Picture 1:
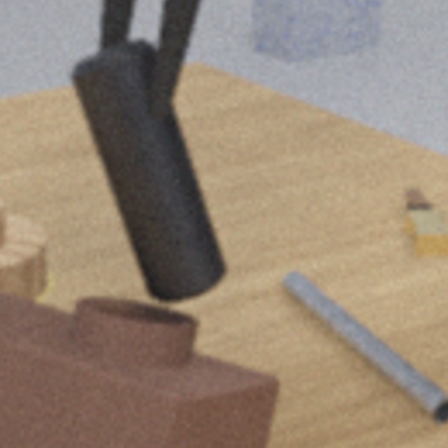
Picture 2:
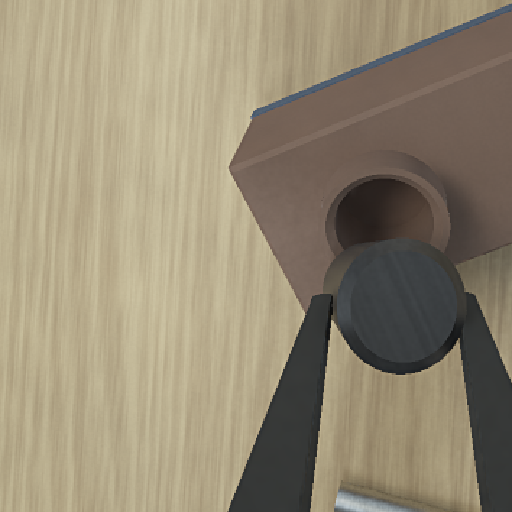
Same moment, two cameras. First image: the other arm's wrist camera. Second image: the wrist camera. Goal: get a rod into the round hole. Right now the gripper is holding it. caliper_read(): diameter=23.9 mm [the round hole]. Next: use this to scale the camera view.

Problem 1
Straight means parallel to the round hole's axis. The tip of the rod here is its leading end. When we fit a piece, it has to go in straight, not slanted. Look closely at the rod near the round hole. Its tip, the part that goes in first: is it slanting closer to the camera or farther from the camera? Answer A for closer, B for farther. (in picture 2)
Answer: B
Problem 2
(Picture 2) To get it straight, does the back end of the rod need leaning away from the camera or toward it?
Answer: Away from the camera
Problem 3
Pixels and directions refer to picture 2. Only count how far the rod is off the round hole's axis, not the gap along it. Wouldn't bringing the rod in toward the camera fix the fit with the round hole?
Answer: Yes
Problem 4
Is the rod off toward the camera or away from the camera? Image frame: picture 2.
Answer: away from the camera
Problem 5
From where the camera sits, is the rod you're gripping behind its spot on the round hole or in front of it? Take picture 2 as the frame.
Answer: Behind
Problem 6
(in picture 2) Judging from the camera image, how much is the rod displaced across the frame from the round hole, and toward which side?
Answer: 3 mm toward the left
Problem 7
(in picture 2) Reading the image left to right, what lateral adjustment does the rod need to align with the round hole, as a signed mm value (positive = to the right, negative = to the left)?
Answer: +3 mm
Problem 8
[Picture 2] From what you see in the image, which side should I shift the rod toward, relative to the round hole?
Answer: The right
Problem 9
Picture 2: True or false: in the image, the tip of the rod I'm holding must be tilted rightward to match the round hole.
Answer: True
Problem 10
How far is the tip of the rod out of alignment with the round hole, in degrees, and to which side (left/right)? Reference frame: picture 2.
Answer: 6.0 degrees, left
